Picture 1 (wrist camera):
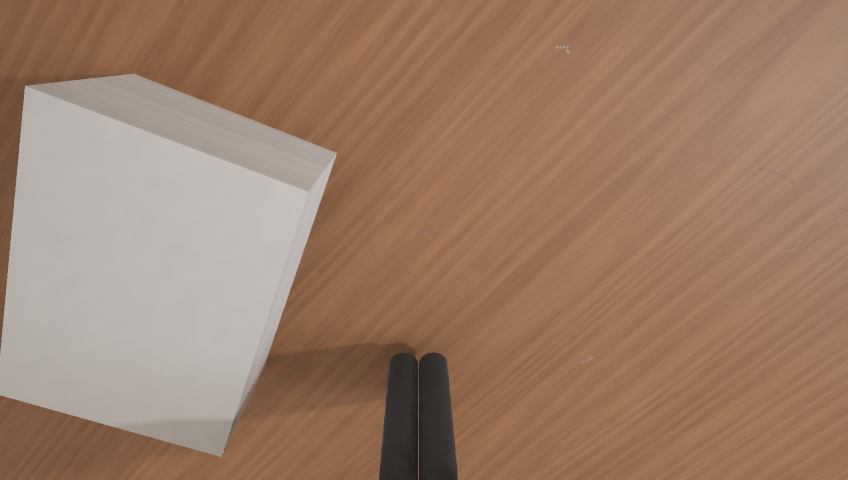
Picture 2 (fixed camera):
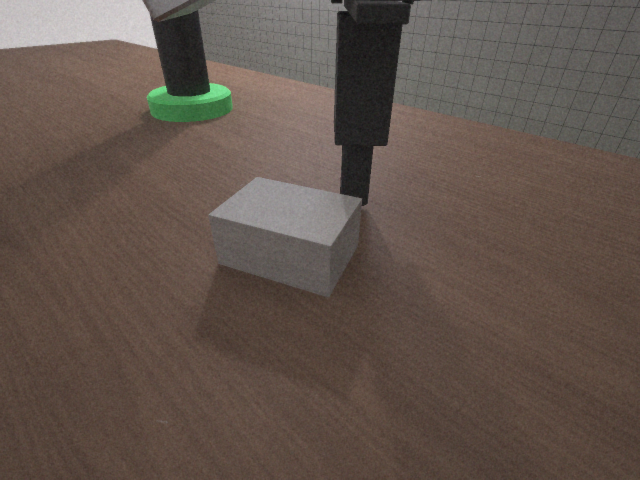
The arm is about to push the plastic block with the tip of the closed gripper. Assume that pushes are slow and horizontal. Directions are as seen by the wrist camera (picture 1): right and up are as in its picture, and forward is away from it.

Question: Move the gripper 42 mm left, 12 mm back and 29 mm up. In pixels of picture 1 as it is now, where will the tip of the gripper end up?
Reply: (237, 267)

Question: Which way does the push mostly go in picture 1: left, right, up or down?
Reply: left

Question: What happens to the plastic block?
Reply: It slides along with almost no turn.
